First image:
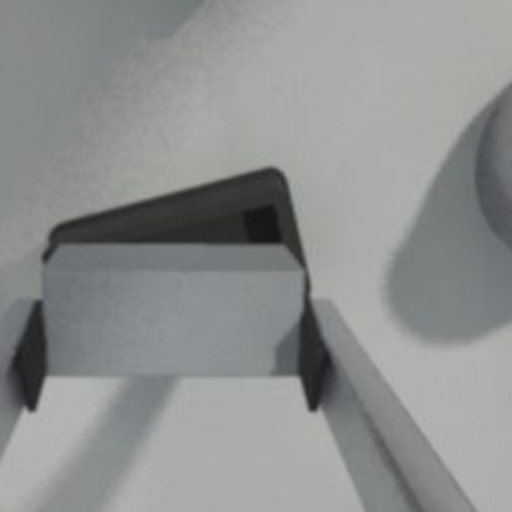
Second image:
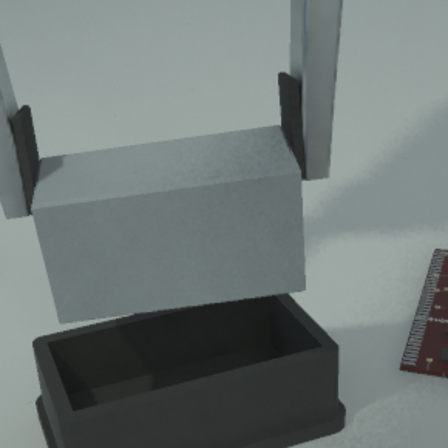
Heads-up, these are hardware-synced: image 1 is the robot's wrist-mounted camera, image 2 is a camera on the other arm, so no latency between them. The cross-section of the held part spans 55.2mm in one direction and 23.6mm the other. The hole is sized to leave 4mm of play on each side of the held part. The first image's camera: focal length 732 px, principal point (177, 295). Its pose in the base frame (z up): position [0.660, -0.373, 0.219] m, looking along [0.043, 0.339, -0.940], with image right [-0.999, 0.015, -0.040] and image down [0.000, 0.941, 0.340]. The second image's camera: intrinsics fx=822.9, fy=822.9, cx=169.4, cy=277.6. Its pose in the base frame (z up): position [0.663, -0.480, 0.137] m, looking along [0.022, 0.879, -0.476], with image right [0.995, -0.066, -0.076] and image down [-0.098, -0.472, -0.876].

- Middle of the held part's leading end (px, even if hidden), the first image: (172, 290)
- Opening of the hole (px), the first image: (178, 284)
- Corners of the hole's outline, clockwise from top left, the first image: (55, 260), (274, 203), (299, 308), (89, 359)
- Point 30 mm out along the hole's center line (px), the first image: (173, 324)
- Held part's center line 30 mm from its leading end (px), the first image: (172, 325)
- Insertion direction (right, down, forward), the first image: [0.04, -0.34, 0.94]
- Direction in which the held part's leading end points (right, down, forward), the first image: [-0.01, -0.26, 0.97]
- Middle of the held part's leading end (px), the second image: (179, 280)
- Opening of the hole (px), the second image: (181, 344)
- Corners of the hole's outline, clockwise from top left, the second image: (46, 342), (269, 289), (322, 346), (73, 411)
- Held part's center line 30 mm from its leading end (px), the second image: (162, 164)
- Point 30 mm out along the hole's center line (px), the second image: (172, 237)
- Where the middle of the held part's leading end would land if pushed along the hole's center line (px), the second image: (185, 357)
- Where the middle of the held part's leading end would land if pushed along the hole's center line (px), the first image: (175, 264)
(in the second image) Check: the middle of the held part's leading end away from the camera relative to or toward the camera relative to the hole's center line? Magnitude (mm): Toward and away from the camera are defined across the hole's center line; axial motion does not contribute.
Toward, 6.0 mm
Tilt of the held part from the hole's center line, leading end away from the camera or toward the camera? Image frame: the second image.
Away
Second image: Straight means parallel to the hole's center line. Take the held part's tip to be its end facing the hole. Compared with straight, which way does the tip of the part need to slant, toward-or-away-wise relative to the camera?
Toward the camera
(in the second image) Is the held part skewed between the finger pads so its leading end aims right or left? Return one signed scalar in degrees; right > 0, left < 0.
1
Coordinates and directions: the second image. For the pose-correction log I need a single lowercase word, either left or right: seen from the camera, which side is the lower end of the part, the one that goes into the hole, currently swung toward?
right
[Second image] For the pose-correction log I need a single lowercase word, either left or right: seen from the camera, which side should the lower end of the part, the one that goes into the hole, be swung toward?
left
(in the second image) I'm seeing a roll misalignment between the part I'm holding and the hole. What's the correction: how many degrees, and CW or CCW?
16° CCW
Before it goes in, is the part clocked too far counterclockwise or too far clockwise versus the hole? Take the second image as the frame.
clockwise
